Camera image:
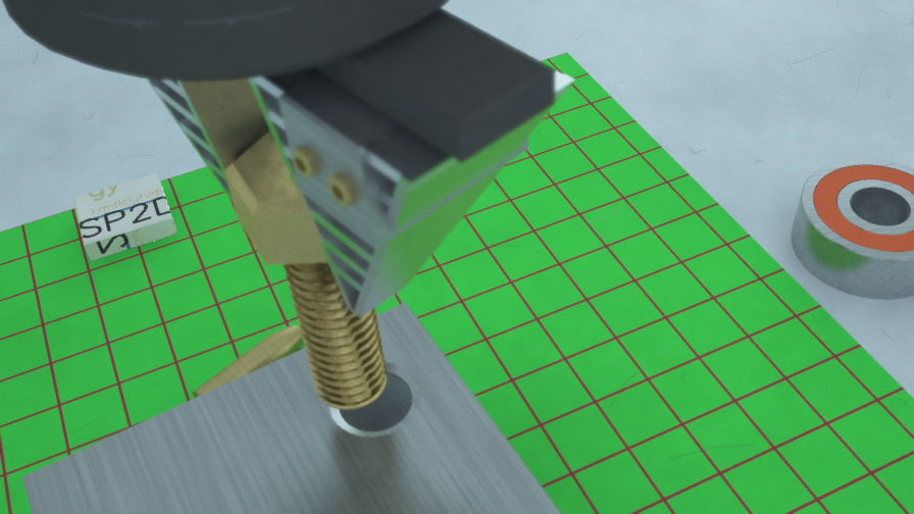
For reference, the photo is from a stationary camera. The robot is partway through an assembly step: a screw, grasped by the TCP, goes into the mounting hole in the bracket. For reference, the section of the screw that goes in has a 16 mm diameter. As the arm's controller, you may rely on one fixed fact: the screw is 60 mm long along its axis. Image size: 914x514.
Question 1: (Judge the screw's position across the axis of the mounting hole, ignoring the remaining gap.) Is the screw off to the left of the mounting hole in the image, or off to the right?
It's off to the left.

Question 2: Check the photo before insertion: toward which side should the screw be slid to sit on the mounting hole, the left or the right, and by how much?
The right, 4 mm

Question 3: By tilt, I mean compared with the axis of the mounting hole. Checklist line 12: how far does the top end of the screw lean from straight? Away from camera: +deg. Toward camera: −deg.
2.2°

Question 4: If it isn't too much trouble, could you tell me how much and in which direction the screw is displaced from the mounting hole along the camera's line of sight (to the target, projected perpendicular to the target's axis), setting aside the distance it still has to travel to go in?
2 mm toward the camera

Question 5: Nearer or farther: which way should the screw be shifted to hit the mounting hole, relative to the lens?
Farther

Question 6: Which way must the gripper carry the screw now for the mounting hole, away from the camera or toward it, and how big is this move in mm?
Away from the camera, 2 mm.
